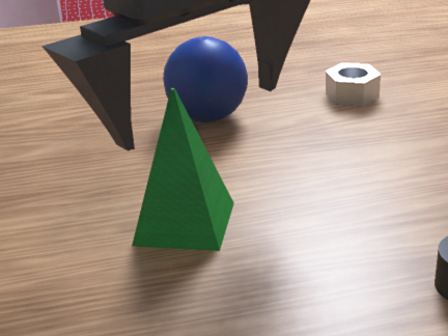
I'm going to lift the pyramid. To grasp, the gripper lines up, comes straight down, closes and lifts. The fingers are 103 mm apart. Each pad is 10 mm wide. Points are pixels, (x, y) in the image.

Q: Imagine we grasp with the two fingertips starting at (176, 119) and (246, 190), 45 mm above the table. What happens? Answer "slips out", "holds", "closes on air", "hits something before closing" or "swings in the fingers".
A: slips out
